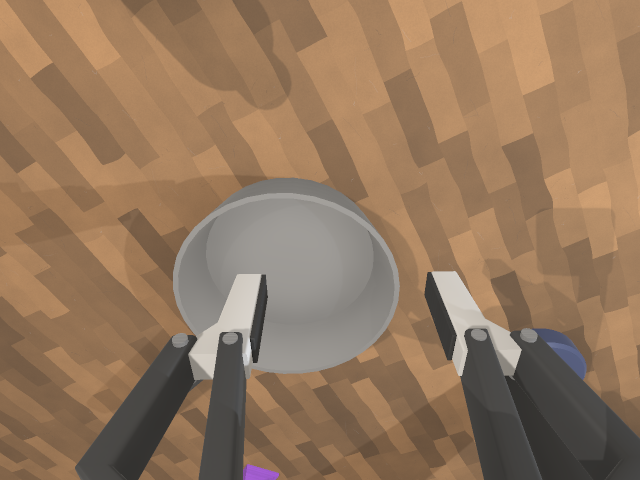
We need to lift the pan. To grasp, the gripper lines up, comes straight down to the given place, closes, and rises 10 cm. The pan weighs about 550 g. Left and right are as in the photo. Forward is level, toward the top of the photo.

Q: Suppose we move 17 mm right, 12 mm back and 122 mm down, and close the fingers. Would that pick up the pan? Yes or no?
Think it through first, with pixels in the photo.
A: Open fingertips: (312, 185) and (406, 184)
Their height above the table: 23 mm
Way in: a finger hits the pan at (311, 197).
Answer: No

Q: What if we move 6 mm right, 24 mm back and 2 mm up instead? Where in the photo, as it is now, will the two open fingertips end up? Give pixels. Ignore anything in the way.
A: (284, 335) and (433, 333)

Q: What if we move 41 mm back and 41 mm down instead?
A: (280, 301) and (397, 299)
